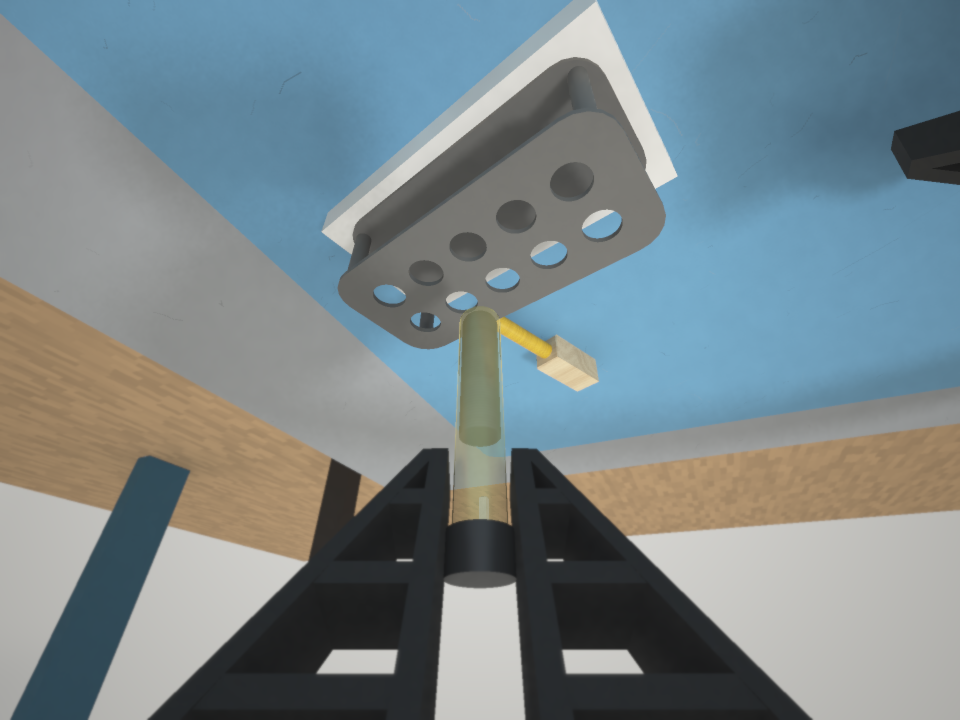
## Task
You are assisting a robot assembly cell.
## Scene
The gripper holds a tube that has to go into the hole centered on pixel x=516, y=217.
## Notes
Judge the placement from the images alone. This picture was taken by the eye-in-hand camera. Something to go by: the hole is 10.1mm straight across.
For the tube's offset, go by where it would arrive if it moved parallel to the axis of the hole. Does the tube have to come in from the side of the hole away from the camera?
Yes

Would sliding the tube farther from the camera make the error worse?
Yes

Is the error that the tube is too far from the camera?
Yes

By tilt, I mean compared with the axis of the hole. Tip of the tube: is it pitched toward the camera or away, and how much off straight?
Away, 4°

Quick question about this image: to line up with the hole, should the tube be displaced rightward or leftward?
It should be displaced rightward.

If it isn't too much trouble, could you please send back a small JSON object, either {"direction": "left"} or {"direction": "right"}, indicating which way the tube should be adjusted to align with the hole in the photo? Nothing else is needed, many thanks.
{"direction": "right"}

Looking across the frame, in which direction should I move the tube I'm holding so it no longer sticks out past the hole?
To the right.
